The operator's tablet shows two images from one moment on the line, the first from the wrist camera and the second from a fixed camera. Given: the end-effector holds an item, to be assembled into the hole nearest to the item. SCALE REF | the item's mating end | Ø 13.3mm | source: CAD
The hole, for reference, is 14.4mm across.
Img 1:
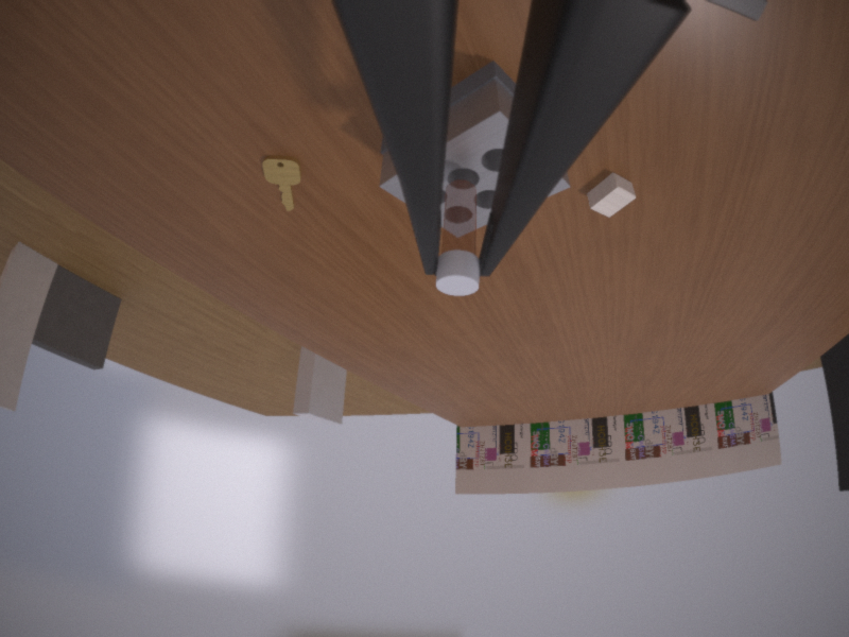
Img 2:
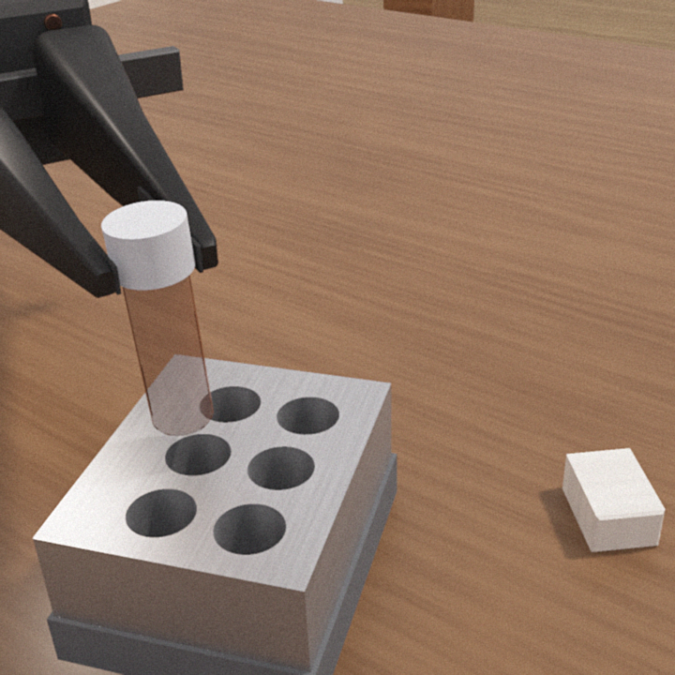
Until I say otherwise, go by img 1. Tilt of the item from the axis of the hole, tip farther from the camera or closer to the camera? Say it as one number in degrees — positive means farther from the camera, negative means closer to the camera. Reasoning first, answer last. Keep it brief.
Tip at (461, 188)
30 mm back along its center line: (459, 246)
If it were straight, that would be at (462, 247)
The difference has a component of 0.2 px closer to the camera
At about 1.39 px/mm, that's 0.2 / 1.39 = 0.1 mm
Its back end leans asin(0.1 / 30) = 0° that way
Final answer: 0

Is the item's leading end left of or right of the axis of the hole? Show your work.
Tip at (461, 188), hole at (463, 179)
Gap along the axis ≈ 8.4 mm
Pushed straight in, it lands at (460, 174)
Its miss has a component of 2.3 px left
Scale that way ≈ 2.26 px/mm
Offset = 2.3 / 2.26 = 1.0 mm
Final answer: left

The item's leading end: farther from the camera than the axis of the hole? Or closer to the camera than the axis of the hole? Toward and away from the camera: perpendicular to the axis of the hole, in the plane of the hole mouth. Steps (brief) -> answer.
Img 1: tip at (461, 188), hole at (463, 179)
Img 2: tip at (183, 418), hole at (198, 454)
Let g be the gap along the axis, d the offset away from img 1's camera, and s the offset to the right in img 1
s ≈ -1.0 mm
In img 1 it looks 4.3 mm out along the axis: 0.74 g + 0.67 d = 4.3
In img 2 it looks 8.0 mm out along the axis: 0.79 g - 0.57 d + 0.24 s = 8.0
Solving: g = 8.4 mm, d = -2.8 mm
Final answer: closer
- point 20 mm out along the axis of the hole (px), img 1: (464, 214)
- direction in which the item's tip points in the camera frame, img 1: [0.07, -0.91, 0.40]
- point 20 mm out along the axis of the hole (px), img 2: (187, 378)
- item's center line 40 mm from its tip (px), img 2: (151, 253)
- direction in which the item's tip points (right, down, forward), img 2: [0.07, 0.84, 0.54]
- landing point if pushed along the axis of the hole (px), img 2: (187, 449)

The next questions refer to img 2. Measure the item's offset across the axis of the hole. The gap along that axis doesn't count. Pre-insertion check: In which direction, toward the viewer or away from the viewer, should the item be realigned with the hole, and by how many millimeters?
Toward the viewer, 2.3 mm

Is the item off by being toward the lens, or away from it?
Away from the lens, 2.3 mm.

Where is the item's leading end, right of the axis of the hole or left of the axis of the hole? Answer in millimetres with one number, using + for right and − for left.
-2.0

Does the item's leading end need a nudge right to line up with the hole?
yes
